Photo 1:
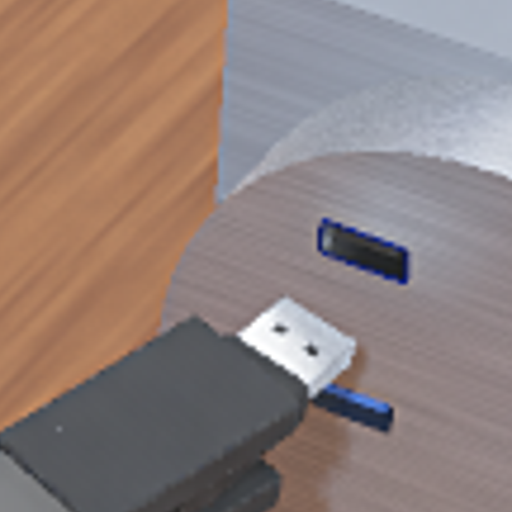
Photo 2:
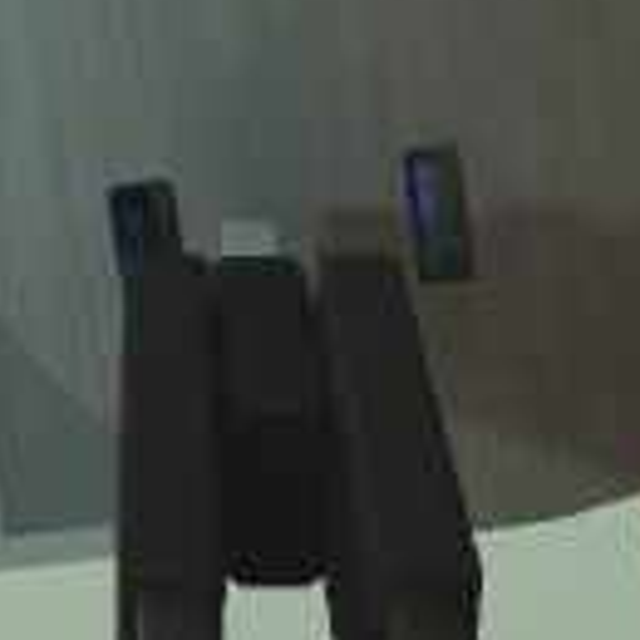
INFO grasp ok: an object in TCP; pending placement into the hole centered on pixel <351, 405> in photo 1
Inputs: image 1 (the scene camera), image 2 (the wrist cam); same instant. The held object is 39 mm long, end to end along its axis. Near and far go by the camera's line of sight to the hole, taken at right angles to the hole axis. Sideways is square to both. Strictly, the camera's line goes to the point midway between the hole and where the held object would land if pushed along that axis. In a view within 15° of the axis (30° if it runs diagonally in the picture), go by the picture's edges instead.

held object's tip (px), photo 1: x=317, y=329
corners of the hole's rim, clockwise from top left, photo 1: x=311, y=375, x=393, y=406, x=391, y=435, x=308, y=404
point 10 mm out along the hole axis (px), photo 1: x=317, y=444
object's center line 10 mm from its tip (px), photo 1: x=273, y=367
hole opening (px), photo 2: x=439, y=214
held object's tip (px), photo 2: x=245, y=285
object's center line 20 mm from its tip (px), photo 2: x=259, y=381
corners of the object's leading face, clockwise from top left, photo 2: x=220, y=220, x=272, y=220, x=270, y=349, x=219, y=349
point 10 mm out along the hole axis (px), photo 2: x=449, y=238
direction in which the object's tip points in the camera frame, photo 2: [0.00, -0.27, 0.96]
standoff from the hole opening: 8.3 mm
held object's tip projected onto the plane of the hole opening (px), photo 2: x=247, y=263
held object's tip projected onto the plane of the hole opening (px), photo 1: x=346, y=297

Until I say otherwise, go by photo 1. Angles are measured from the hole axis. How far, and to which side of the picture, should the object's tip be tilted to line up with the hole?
5.6° to the left

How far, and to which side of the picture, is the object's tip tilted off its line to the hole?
5.6° to the right

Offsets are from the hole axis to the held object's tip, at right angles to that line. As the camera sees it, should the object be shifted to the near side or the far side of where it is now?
the far side

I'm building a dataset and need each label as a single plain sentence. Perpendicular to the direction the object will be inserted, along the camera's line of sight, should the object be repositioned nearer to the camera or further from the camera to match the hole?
It should be repositioned further from the camera.

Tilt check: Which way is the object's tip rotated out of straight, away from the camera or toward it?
The tip is rotated 6.4° toward the camera.

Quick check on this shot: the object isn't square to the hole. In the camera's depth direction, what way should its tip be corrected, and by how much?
Away from the camera, 6.4°

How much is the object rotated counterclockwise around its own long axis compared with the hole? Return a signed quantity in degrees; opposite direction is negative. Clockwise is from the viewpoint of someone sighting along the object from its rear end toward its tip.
-9.3
